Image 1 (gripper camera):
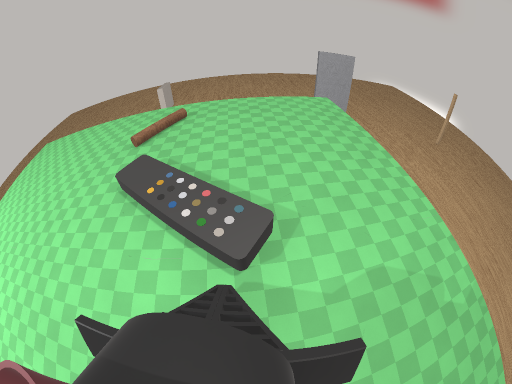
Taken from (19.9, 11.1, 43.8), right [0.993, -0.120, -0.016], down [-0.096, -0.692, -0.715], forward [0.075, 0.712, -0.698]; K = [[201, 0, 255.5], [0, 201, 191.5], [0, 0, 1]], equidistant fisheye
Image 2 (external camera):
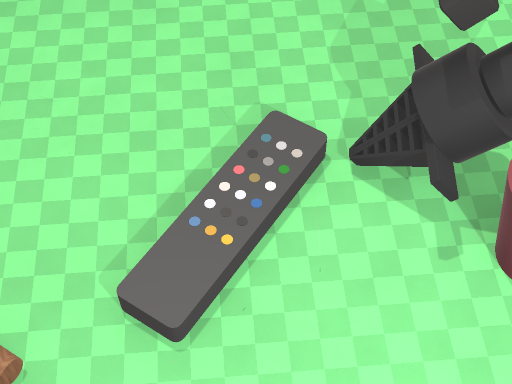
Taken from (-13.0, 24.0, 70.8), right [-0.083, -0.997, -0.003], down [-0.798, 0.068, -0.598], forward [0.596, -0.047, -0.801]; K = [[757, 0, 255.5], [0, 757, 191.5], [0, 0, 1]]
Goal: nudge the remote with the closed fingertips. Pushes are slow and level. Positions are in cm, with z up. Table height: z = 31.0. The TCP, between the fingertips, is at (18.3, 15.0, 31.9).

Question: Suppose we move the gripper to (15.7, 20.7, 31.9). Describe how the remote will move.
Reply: It slides, and turns counterclockwise by about 10° (seen from above).

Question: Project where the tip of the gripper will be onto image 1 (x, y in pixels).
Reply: (190, 222)
